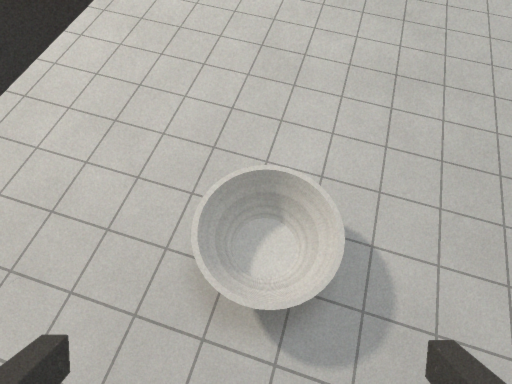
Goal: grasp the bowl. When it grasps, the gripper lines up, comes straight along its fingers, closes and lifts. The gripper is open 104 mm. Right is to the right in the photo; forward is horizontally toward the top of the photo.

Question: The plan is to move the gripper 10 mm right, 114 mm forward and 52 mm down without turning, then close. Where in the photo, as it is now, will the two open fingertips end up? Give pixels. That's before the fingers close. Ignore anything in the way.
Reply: (182, 145) and (351, 148)

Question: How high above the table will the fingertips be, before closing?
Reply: 46 mm

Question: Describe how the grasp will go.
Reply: The fingers miss it, and close on air.
